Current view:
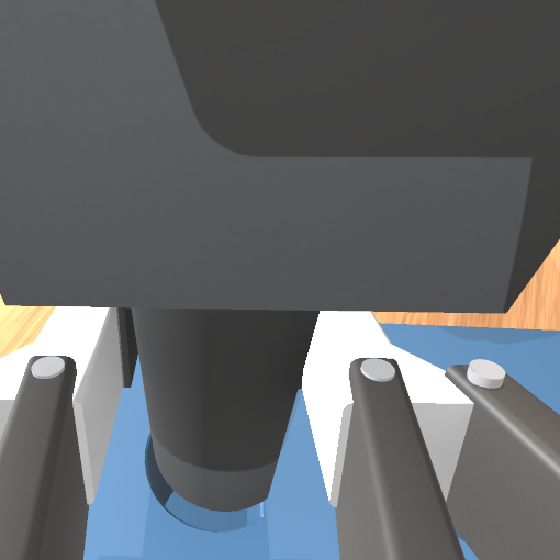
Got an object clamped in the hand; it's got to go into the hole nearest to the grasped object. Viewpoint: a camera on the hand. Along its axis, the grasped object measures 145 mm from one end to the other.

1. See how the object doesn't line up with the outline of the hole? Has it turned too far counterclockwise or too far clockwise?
counterclockwise
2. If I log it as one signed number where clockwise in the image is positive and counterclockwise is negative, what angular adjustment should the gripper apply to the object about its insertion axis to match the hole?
2.2°
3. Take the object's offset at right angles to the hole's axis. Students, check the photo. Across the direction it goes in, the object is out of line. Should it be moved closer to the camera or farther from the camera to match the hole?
Closer
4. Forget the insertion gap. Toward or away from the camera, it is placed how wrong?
Too far away from the camera
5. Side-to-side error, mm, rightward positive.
1.5 mm
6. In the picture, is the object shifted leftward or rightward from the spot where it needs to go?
It's shifted rightward.
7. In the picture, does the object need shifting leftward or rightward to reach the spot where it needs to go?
It needs shifting leftward.
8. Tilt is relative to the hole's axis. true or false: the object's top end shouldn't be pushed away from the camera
false
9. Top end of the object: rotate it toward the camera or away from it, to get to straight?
Away
